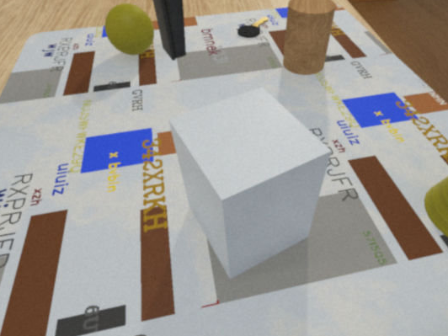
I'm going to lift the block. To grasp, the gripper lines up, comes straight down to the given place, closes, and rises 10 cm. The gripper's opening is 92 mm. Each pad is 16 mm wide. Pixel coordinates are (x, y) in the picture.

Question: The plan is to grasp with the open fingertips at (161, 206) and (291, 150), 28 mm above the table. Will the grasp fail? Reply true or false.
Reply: false
